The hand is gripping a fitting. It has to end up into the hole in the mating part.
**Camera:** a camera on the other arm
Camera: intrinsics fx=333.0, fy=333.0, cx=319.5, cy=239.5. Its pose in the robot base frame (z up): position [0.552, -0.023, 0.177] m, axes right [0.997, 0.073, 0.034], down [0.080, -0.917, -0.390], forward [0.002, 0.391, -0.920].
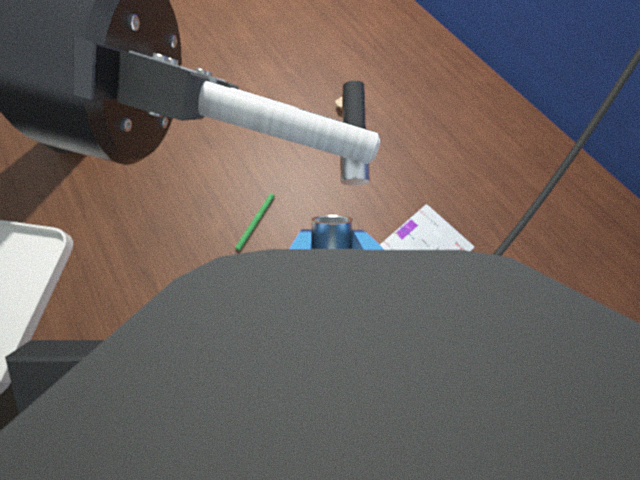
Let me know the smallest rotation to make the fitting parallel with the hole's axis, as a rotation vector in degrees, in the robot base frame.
[22, 2, 0]
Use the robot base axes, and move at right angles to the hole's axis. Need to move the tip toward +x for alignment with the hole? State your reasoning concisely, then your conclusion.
Move to the right ≈ -9.5 mm, along [1.00, 0.02, 0.09]
Move away from the viewer ≈ -7.2 mm, along [0.05, 0.64, -0.77]
x: -9.5 × 1.0 + -7.2 × 0.05 = -9.9 mm
Answer: no
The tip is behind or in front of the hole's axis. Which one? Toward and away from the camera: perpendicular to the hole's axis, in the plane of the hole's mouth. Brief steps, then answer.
Tip at x=355, y=182, hole at x=332, y=219
Gap along the axis ≈ 15.1 mm
Pushed straight in, it lands at x=353, y=216
Its miss has a component of 3.7 px away from the viewer
Scale that way ≈ 0.51 px/mm
Offset = 3.7 / 0.51 = 7.3 mm
Answer: behind
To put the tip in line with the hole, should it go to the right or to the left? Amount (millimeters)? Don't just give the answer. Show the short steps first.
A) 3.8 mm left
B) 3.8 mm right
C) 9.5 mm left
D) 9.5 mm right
Tip at x=355, y=182, hole at x=332, y=219
Gap along the axis ≈ 15.1 mm
Pushed straight in, it lands at x=353, y=216
Its miss has a component of 21.7 px to the right
Scale that way ≈ 2.28 px/mm
Offset = 21.7 / 2.28 = 9.5 mm
Answer: C
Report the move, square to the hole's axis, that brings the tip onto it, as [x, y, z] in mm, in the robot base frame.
[-9.8, -4.8, 4.7]
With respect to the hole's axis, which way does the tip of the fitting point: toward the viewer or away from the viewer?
toward
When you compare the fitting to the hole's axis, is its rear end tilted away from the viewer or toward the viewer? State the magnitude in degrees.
away, 22°
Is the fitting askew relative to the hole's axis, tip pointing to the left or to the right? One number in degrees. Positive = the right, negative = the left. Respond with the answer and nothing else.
+3
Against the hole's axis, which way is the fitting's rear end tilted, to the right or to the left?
left
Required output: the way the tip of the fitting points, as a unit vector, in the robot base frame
[0.10, -0.95, -0.30]
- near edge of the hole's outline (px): x=331, y=223
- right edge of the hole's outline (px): x=349, y=219
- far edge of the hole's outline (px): x=332, y=215
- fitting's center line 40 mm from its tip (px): x=352, y=94
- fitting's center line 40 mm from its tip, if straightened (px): x=358, y=81
